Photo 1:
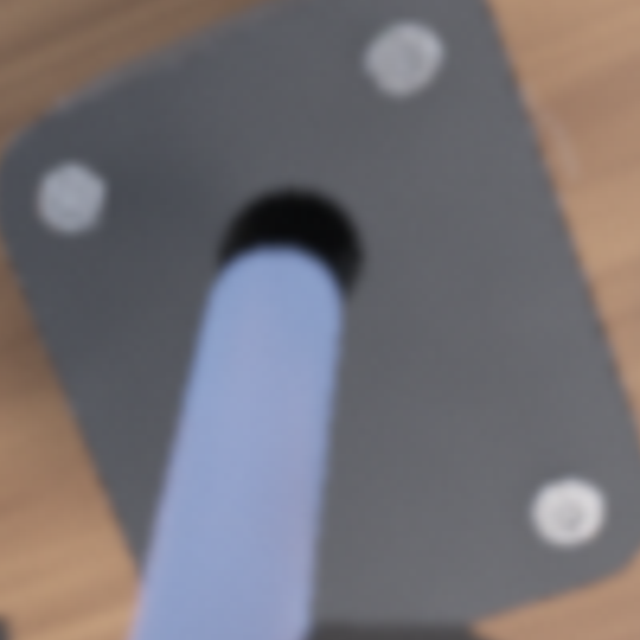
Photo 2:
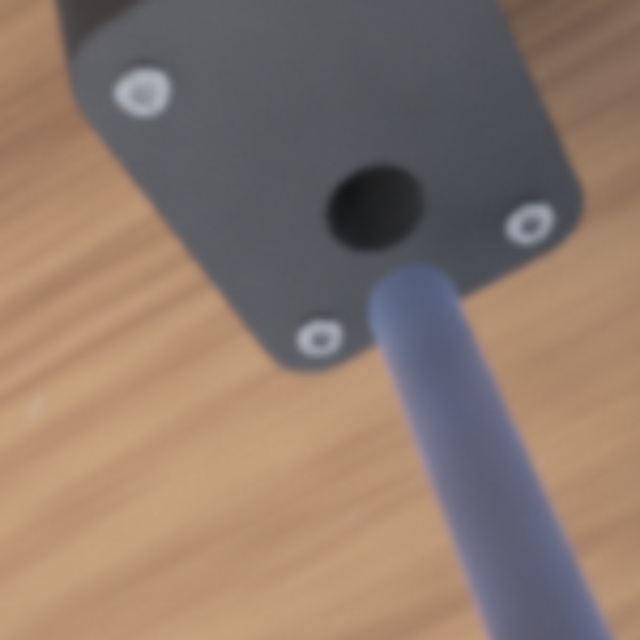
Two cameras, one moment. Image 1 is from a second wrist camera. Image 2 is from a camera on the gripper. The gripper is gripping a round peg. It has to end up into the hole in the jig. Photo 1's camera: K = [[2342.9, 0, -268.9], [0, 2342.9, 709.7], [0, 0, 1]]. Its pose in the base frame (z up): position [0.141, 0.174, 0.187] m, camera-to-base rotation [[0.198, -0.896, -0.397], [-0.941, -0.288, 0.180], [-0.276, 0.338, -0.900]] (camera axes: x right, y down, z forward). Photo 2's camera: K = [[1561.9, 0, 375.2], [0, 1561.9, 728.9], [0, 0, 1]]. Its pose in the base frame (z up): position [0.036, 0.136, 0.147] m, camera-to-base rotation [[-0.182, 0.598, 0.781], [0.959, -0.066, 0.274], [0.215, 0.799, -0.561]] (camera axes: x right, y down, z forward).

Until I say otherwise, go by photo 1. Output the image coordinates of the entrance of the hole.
(290, 259)
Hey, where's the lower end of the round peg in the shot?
(274, 312)
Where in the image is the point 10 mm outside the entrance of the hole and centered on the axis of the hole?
(279, 287)
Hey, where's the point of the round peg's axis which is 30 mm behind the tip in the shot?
(235, 539)
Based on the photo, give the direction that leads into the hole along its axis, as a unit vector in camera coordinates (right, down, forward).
[0.28, -0.34, 0.90]
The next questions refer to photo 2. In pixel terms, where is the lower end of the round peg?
(412, 306)
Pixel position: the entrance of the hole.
(375, 209)
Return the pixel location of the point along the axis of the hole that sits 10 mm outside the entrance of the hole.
(401, 282)
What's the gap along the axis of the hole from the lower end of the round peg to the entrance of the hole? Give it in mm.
14.0 mm
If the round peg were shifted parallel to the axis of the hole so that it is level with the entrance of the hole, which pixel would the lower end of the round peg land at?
(375, 202)
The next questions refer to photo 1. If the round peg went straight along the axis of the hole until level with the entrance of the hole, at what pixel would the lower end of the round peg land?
(289, 271)
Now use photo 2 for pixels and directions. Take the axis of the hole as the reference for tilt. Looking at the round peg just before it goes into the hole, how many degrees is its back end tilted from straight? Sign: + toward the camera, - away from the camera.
+10.1°
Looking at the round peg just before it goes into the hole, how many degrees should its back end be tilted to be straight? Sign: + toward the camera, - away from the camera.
-10.1°
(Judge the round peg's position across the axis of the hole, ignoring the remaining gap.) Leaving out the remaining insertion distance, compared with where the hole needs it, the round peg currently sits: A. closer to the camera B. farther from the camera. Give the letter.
A
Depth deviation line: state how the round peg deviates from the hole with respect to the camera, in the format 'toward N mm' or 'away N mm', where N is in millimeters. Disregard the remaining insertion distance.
toward 0.7 mm
